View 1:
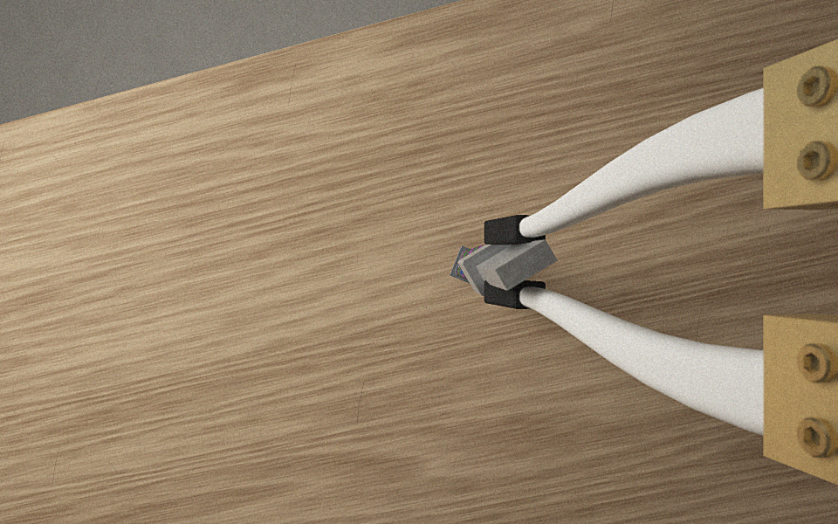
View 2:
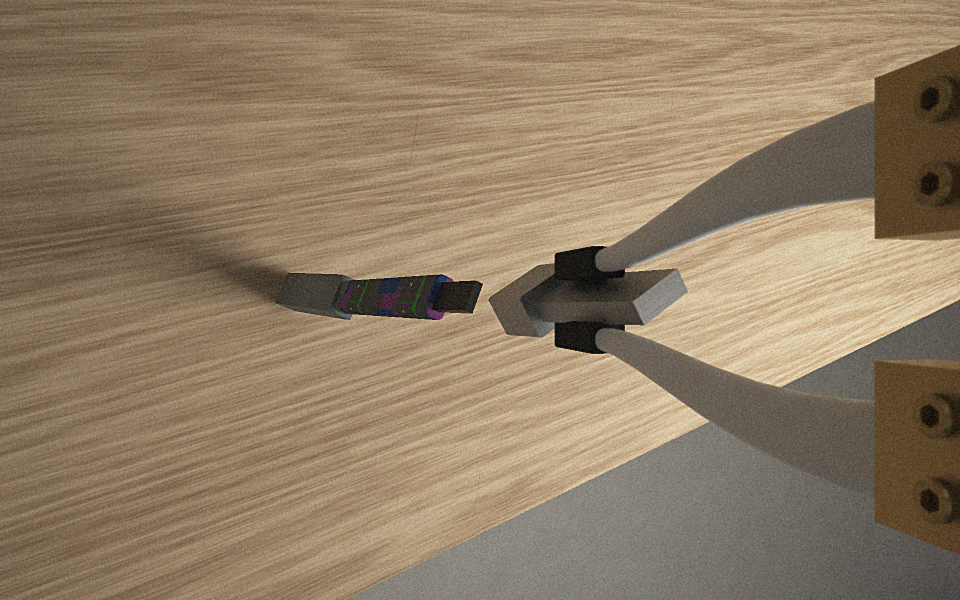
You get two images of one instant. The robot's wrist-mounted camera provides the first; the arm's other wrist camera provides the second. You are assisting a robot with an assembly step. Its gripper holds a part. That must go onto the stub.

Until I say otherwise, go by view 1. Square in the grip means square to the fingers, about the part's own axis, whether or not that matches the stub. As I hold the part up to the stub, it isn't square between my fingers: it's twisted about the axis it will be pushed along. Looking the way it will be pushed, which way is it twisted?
Counterclockwise
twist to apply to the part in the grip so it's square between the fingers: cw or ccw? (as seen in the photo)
cw
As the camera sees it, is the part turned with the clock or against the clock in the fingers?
against
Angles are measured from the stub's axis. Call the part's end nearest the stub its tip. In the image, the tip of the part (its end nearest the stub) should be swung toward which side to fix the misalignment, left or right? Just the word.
right
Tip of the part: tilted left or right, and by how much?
Left by 2°
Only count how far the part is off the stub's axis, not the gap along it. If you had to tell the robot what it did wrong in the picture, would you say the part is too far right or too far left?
I'd say it's too far left.
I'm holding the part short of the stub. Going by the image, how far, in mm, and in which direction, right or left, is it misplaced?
1.6 mm, left
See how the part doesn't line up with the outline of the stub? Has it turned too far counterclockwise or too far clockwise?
clockwise
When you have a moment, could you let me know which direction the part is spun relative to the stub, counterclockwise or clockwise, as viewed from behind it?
Clockwise
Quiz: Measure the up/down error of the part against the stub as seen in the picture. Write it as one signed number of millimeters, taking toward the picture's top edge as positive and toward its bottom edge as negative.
+0.7 mm
